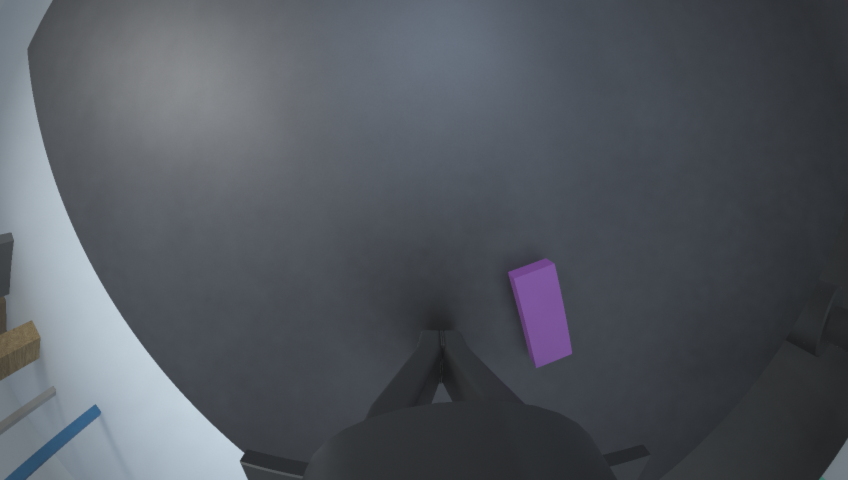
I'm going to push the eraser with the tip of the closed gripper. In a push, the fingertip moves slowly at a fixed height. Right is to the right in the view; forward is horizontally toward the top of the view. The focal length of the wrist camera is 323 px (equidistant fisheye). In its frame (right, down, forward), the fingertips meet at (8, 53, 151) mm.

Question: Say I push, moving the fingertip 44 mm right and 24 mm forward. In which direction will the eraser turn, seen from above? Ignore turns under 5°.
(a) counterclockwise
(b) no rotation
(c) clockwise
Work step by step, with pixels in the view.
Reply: The push goes from (440, 349) to (531, 302).
In the view, it goes mostly right.
The center of mass is at (542, 314).
The push's line passes above the center of mass.
Pushing right, above the center of mass, turns it clockwise.
Answer: c

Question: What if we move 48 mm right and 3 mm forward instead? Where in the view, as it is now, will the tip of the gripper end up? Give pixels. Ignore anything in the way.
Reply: (535, 340)
